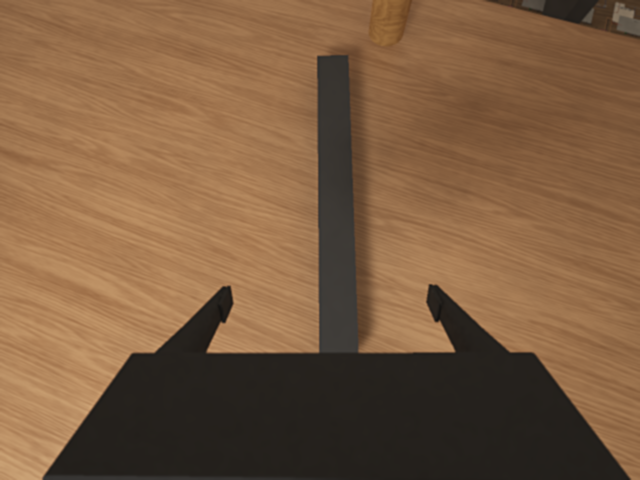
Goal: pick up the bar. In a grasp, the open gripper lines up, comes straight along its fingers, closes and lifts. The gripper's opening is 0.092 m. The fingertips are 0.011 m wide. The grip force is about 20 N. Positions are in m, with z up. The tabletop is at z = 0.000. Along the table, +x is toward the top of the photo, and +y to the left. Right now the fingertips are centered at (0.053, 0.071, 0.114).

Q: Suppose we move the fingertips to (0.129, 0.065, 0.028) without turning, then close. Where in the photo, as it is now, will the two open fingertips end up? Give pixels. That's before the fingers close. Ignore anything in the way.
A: (278, 205) and (395, 203)

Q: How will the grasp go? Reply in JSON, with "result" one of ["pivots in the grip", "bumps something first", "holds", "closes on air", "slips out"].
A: {"result": "closes on air"}
